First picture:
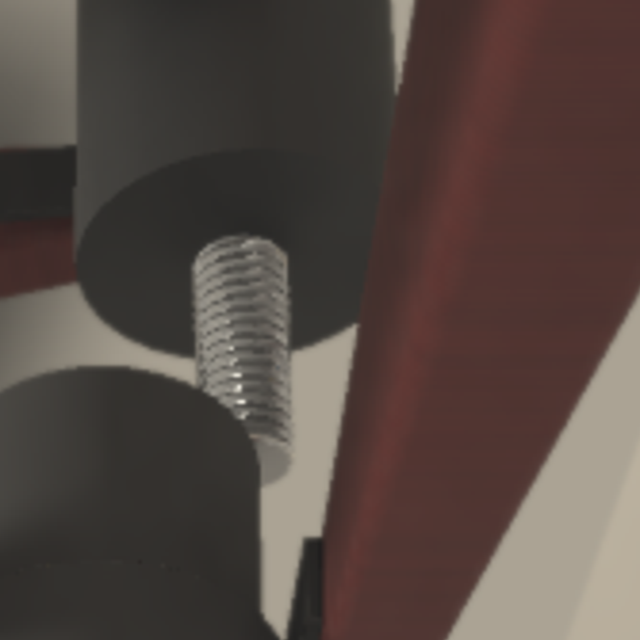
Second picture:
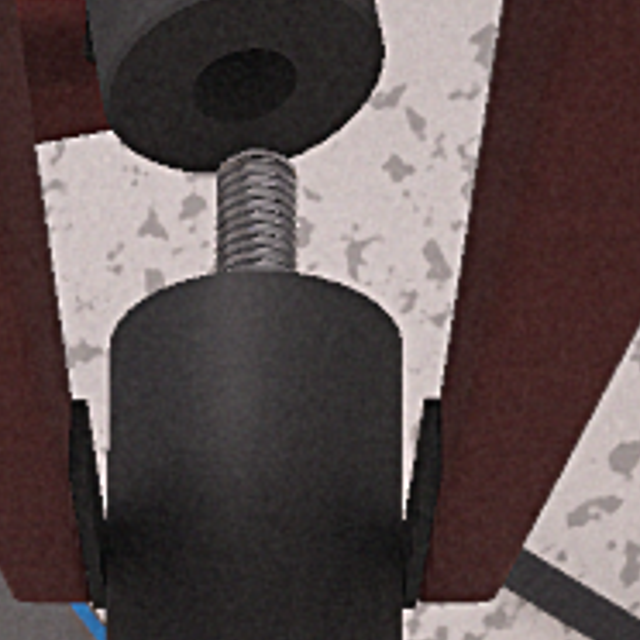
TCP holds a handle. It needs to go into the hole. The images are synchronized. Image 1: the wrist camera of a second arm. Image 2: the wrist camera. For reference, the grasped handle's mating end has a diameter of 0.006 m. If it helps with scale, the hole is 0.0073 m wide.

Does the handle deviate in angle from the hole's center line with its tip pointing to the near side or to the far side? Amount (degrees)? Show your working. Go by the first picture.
Tip at (246, 466)
30 mm back along its center line: (233, 55)
If it were straight, that would be at (238, 115)
The difference has a component of 65.6 px to the near side
At about 12.96 px/mm, that's 65.6 / 12.96 = 5.1 mm
Its back end leans asin(5.1 / 30) = 10° that way, so its tip points to the far side
=> Far side, 10°
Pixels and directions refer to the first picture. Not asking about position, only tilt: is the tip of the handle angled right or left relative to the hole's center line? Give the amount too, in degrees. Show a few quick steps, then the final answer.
Tip at (246, 466)
30 mm back along its center line: (233, 55)
If it were straight, that would be at (238, 115)
The difference has a component of 6.1 px left
At about 15.28 px/mm, that's 6.1 / 15.28 = 0.4 mm
Its back end leans asin(0.4 / 30) = 1° that way, so its tip points right
=> Right, 1°
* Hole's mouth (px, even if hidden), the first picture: (101, 476)
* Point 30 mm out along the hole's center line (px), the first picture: (105, 126)
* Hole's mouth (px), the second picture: (244, 86)
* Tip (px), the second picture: (257, 173)
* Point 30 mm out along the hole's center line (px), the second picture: (319, 485)
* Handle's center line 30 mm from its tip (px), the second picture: (254, 557)
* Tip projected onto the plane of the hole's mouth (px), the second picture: (255, 165)
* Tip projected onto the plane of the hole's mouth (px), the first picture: (246, 473)
